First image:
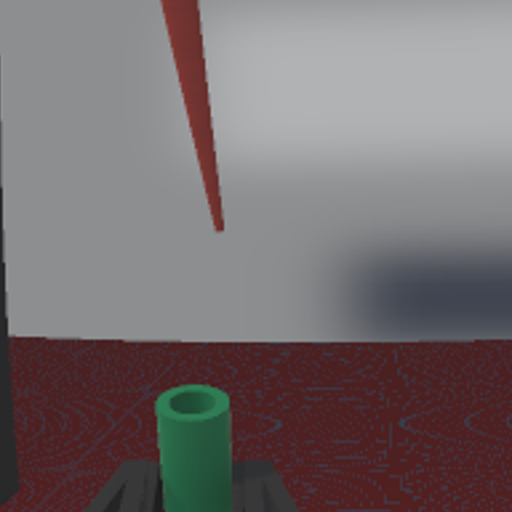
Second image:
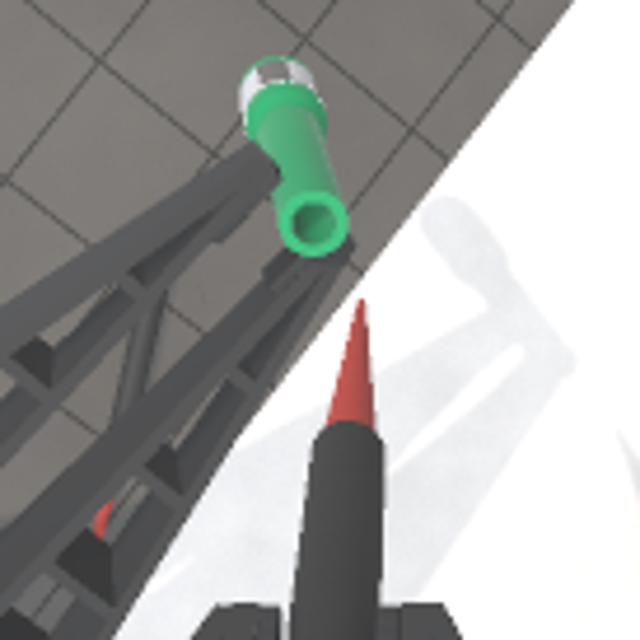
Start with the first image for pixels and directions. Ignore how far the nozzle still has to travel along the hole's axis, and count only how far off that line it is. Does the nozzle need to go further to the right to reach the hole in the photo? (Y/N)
N
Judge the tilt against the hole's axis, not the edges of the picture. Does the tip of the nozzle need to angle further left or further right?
Further left
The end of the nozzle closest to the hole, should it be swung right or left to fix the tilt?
It should be swung left.
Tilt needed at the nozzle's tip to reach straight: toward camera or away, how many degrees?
Toward, 4°
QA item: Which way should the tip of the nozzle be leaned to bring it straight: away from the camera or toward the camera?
The tip should be leaned 4° toward the camera.
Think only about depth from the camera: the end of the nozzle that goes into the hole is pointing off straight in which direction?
Away from the camera
